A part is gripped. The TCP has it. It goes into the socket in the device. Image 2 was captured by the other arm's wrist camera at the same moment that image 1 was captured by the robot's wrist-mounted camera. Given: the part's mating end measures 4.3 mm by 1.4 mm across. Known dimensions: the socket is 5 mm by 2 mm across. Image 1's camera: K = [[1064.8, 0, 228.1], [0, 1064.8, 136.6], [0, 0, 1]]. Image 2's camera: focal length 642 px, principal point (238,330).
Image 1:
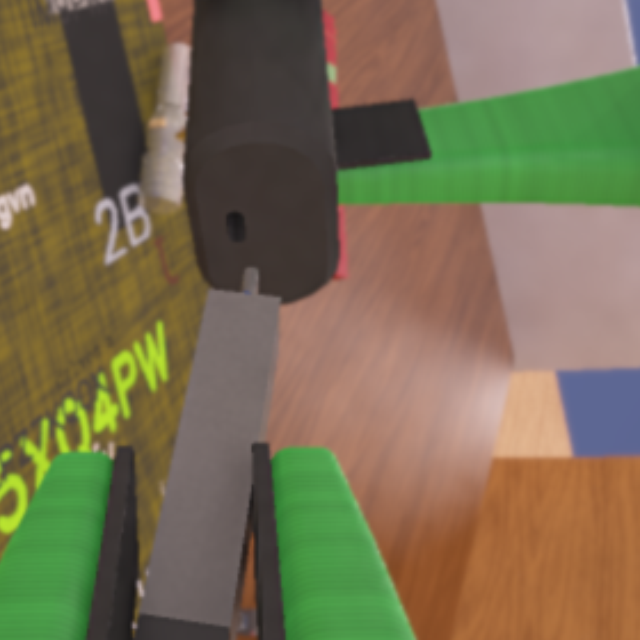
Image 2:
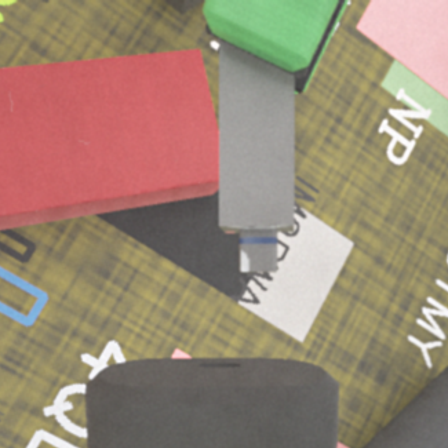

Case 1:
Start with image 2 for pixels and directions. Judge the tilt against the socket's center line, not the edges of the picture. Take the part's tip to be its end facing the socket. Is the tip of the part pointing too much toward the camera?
Yes
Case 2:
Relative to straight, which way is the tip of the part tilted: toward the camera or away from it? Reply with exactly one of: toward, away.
toward
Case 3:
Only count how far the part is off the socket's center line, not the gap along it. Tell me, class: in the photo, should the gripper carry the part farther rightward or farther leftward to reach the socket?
It should carry it farther leftward.
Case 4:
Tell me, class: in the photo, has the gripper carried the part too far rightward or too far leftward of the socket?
It has carried it too far rightward.
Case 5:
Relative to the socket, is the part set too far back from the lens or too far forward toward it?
Too far forward toward the lens, 2 mm.
